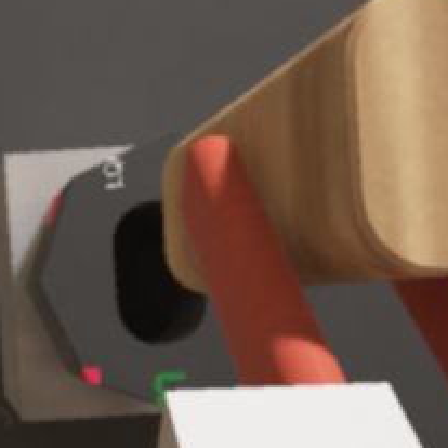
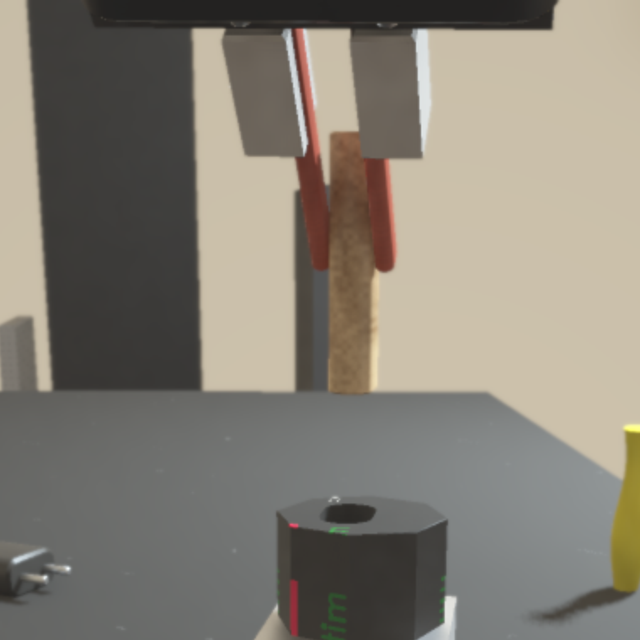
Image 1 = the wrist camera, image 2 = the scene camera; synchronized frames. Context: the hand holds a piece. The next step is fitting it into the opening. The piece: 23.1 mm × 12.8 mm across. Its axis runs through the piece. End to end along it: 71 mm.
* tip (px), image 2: [353, 390]
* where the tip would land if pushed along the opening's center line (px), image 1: [157, 233]
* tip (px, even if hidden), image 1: [207, 214]
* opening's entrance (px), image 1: [159, 273]

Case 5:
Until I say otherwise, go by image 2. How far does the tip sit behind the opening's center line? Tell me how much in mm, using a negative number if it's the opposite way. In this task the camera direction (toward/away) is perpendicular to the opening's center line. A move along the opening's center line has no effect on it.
7

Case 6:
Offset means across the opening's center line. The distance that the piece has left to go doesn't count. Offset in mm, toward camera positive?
-7 mm

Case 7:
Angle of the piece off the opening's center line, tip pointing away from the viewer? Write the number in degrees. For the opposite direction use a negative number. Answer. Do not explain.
0

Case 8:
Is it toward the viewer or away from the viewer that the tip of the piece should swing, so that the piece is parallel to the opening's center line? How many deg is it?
0 degrees

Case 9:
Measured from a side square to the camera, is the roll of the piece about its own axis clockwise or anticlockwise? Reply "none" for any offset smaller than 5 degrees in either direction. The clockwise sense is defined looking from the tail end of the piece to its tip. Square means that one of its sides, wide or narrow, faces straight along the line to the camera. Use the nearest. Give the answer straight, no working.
clockwise

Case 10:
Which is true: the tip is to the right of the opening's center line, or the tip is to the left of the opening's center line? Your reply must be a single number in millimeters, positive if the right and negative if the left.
1

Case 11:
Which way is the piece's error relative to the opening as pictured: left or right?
Right
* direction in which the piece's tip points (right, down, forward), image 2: [-0.02, 0.95, 0.30]
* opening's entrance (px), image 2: [348, 513]
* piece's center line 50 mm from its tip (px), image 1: [334, 165]

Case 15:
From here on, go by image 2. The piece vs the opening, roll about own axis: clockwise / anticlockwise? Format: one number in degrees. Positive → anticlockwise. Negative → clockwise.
-2

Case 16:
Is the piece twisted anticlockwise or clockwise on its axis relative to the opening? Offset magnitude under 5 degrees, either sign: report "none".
none
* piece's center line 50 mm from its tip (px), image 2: [354, 213]
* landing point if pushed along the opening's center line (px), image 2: [352, 508]
